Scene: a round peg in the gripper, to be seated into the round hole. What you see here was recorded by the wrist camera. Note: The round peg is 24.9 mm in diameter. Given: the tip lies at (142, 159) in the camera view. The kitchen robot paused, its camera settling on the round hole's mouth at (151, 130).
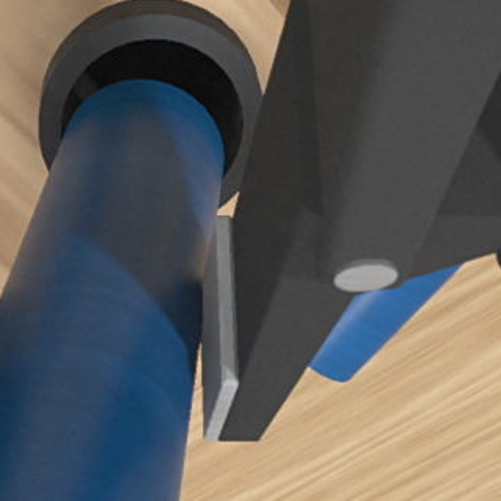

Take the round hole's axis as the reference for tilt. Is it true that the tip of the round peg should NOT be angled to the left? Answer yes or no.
no
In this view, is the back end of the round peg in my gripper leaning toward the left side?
Yes
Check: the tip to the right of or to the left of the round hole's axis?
Left
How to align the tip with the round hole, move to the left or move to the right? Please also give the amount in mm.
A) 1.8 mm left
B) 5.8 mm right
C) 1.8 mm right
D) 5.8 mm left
C
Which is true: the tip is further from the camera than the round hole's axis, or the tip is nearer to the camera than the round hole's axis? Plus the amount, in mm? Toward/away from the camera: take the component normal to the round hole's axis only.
Further, 3.1 mm
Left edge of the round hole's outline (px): (61, 138)
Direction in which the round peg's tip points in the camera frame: [0.15, -0.64, 0.75]
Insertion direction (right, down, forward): [0.01, -0.64, 0.77]
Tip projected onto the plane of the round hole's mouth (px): (141, 150)
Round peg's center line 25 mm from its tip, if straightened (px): (147, 240)
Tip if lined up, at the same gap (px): (152, 139)
